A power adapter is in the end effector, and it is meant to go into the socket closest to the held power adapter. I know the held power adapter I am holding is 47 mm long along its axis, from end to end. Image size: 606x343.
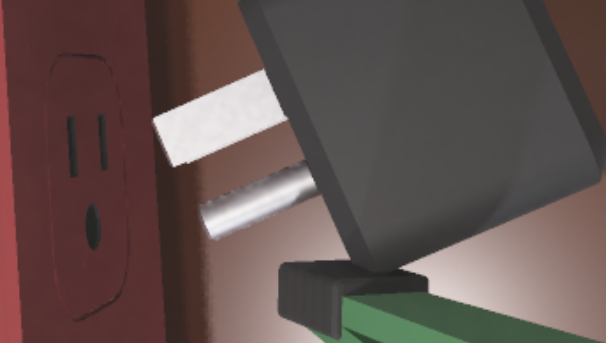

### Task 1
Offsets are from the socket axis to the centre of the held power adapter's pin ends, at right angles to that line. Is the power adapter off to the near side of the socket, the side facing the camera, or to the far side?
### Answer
near
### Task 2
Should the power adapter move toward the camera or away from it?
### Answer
away
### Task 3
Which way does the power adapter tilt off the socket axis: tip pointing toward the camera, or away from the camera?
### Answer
toward
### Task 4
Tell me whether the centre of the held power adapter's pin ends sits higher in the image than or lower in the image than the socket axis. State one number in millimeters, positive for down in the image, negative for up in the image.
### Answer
0.4
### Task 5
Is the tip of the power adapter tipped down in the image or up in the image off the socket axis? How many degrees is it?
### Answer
down, 21°
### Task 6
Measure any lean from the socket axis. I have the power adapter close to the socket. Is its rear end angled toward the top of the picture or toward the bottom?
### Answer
Top
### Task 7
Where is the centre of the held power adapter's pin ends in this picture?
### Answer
[184, 180]
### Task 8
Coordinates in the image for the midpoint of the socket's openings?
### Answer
[90, 182]
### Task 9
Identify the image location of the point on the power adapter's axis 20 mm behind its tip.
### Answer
[332, 116]
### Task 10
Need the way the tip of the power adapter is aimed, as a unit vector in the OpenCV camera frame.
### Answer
[-0.91, 0.41, 0.09]
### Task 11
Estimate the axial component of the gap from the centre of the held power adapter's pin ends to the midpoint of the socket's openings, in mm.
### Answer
15.0 mm
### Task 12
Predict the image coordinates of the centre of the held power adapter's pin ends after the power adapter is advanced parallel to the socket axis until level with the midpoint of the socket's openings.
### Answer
[71, 186]
